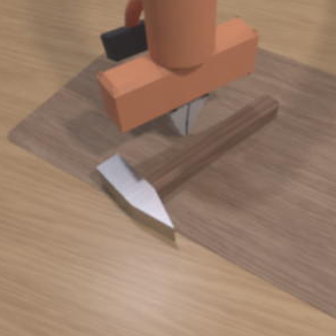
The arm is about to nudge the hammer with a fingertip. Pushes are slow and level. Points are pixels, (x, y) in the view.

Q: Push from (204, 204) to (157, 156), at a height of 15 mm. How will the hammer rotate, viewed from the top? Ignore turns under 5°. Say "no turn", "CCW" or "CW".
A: CCW
